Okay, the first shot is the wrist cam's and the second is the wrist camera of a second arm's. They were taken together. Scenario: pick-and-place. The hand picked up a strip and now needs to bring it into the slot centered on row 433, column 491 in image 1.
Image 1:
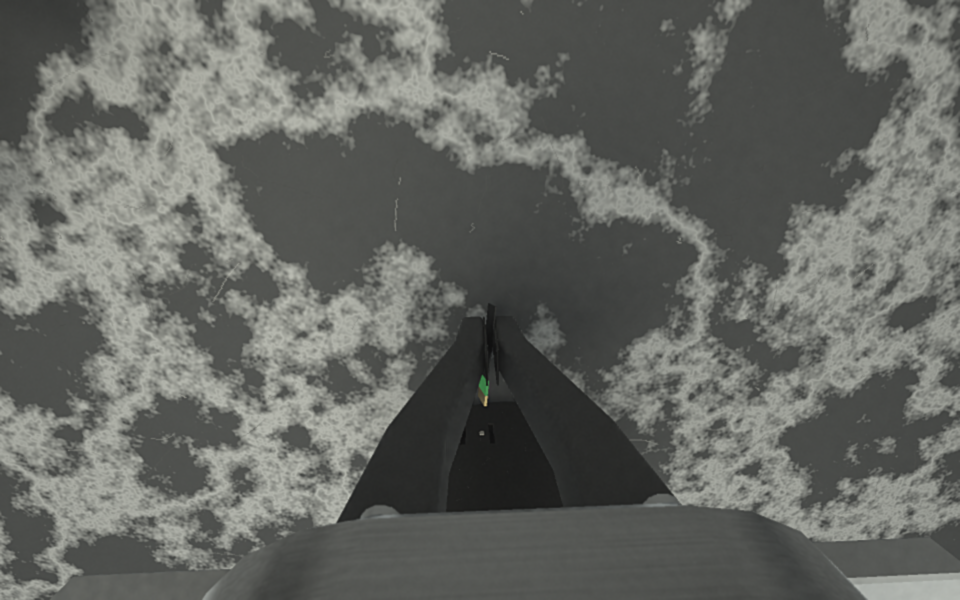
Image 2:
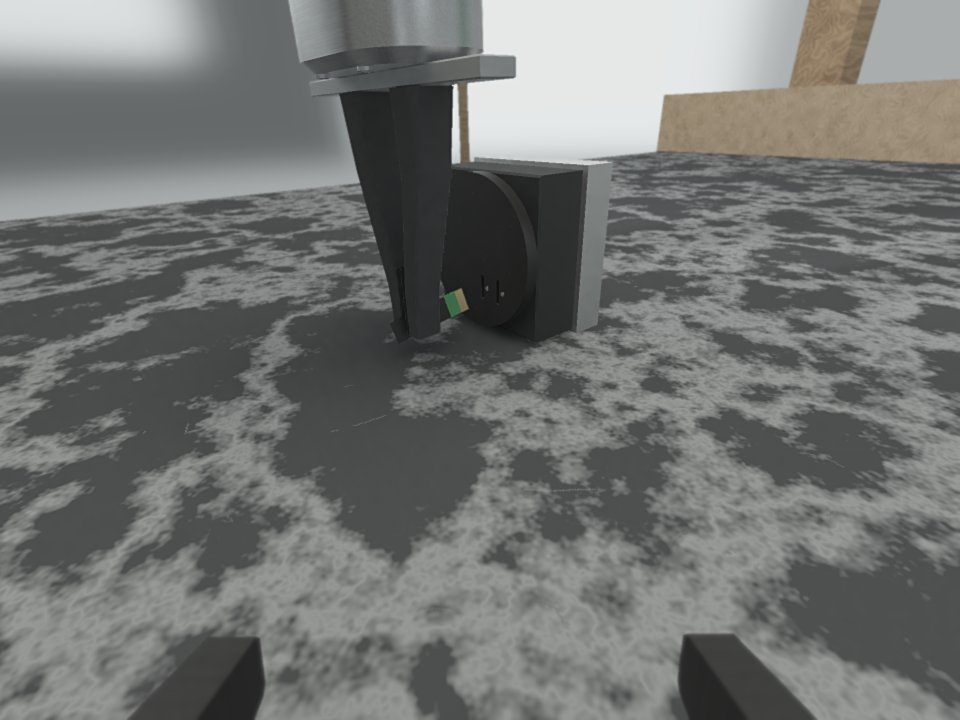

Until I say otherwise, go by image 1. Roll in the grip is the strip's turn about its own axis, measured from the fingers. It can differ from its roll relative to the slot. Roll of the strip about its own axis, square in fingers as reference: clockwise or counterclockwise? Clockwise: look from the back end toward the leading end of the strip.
Counterclockwise
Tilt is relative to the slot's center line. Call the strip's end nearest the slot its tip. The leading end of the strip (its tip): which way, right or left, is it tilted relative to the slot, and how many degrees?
Left, 7°
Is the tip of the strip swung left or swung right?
It's swung left.
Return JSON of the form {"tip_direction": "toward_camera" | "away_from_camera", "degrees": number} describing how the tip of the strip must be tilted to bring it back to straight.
{"tip_direction": "away_from_camera", "degrees": 13}
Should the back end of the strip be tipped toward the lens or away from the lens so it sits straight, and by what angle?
Toward the lens, 13°
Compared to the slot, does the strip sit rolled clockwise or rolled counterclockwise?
Counterclockwise
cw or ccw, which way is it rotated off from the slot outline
ccw
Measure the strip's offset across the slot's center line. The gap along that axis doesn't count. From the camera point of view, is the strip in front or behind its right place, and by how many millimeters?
Behind, 1.7 mm
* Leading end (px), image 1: (482, 400)
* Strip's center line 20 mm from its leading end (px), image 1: (487, 352)
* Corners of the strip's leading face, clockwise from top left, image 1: (477, 395), (479, 395), (486, 406), (484, 406)
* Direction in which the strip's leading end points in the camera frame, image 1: [-0.10, 0.99, 0.08]
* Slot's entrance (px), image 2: (482, 286)
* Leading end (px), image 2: (464, 298)
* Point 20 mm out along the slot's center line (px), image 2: (450, 295)
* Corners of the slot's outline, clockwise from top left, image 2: (481, 275), (483, 276), (483, 298), (481, 297)
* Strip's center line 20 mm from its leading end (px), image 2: (429, 315)
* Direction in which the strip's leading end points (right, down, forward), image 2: [0.82, -0.45, 0.35]
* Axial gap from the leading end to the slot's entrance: 14.4 mm
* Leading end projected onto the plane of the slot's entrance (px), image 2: (487, 291)
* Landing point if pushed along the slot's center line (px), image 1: (482, 430)
